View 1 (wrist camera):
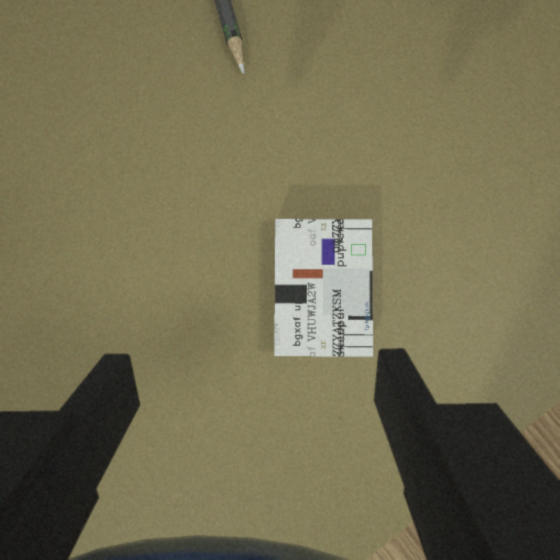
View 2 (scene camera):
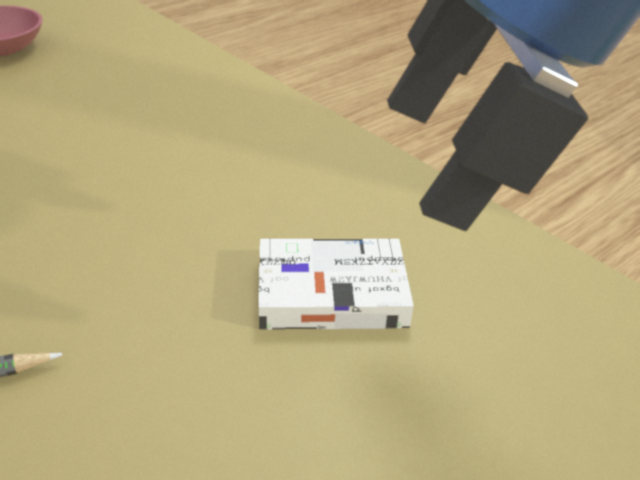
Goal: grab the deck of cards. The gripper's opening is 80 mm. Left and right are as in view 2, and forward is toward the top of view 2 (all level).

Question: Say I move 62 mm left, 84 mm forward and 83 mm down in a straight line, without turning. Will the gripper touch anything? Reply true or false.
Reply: false
